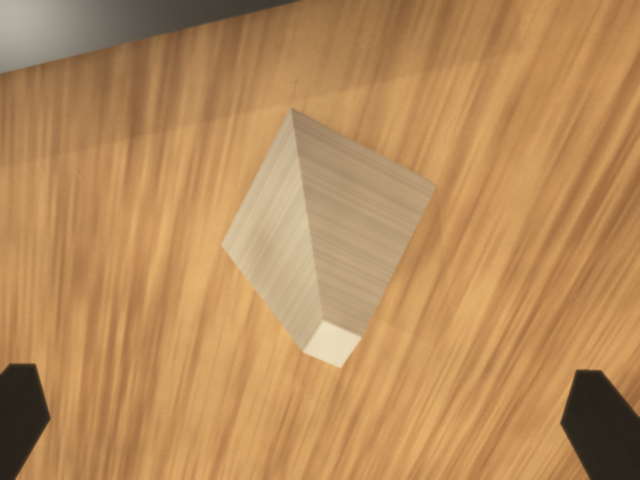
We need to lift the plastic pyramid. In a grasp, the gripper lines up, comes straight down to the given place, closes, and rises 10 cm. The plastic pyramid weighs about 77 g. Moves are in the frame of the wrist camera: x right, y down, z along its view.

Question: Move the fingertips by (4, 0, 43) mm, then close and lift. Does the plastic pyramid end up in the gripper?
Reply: No

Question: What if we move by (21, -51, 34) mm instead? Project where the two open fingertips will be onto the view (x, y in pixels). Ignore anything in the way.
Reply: (190, 156) and (588, 163)

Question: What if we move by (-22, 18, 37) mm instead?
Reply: (33, 420) and (423, 424)

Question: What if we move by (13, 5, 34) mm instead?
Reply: (162, 375) and (559, 380)
